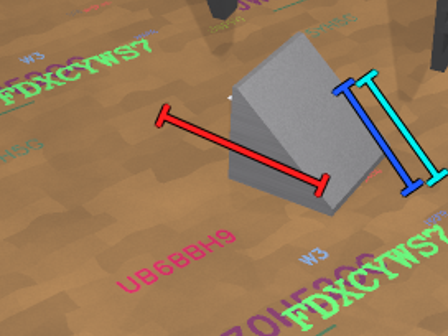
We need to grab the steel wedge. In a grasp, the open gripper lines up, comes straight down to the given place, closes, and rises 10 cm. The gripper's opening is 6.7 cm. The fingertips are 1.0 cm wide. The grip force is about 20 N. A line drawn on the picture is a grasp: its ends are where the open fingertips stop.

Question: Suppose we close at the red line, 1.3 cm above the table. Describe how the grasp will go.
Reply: It swings in the fingers, since they grip too far from its center of mass.
